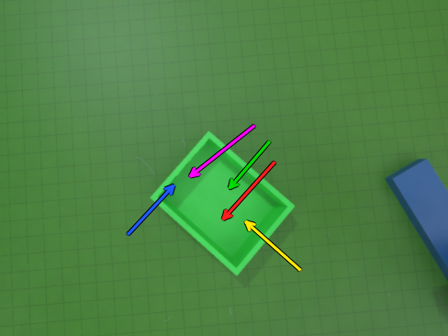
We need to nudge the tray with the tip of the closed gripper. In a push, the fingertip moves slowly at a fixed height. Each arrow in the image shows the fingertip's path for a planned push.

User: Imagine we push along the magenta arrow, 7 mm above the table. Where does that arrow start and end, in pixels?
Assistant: From [253, 126] to [190, 175]

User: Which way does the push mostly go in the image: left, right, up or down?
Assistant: left

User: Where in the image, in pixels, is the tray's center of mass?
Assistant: [220, 199]

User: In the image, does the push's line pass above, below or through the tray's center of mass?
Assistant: Above it

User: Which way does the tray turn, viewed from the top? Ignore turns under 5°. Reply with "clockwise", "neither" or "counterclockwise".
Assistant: counterclockwise
